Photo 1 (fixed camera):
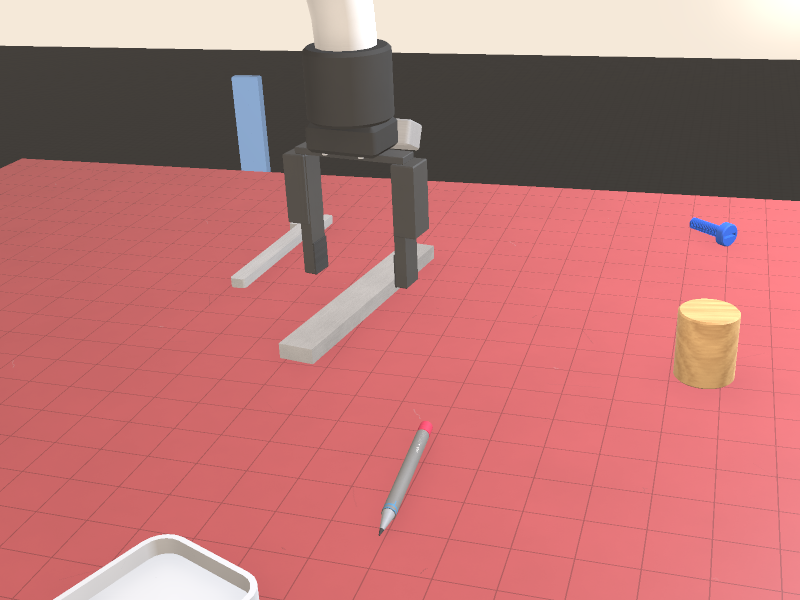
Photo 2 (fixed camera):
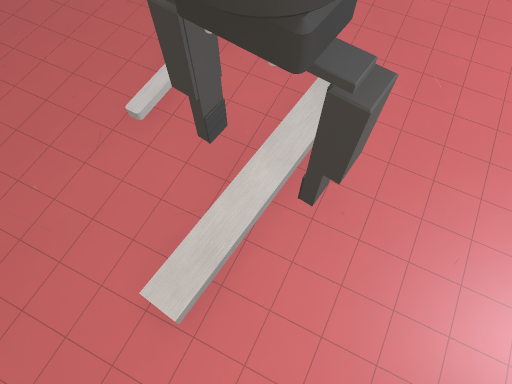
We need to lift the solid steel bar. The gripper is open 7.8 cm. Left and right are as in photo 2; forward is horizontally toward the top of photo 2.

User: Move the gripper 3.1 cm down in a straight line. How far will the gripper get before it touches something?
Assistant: About 2.4 cm
